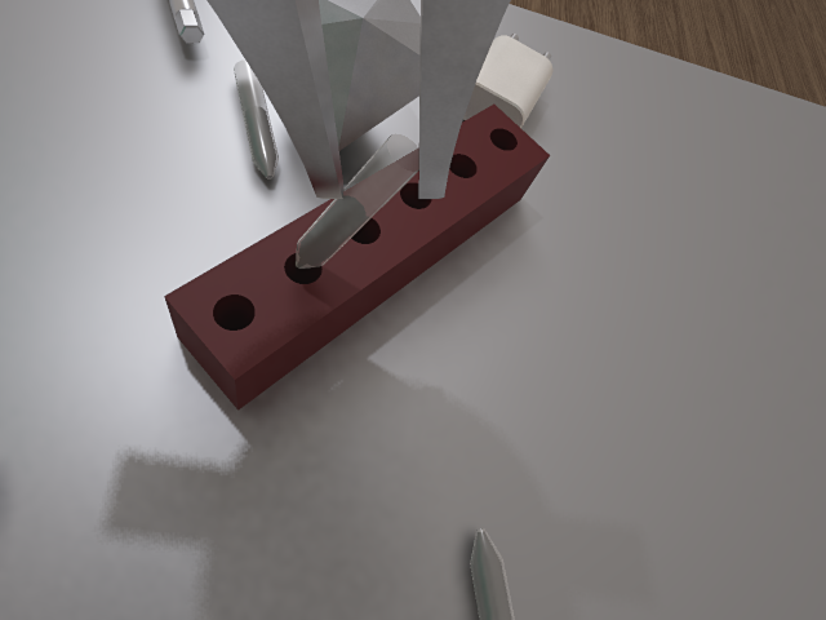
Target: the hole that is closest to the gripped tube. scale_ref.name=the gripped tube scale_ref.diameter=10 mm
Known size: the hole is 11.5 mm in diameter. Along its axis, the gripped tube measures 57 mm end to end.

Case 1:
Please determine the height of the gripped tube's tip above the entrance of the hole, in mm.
1.6
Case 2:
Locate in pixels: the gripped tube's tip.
[299, 265]
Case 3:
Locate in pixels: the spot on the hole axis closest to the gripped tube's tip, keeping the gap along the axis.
[303, 265]
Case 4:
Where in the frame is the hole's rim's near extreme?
[301, 284]
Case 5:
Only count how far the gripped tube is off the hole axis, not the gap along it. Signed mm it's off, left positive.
1.2 mm
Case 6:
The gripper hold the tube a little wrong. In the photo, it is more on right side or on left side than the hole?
Left side
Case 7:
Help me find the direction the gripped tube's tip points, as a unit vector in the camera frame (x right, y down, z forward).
[-0.57, 0.39, 0.72]
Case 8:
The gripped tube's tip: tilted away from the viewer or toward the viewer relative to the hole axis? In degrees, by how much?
1 degree toward
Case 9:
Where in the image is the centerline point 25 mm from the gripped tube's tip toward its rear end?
[338, 223]
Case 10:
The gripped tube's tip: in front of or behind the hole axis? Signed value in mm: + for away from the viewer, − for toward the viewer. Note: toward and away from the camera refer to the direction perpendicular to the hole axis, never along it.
-0.2
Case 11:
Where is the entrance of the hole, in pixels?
[303, 267]
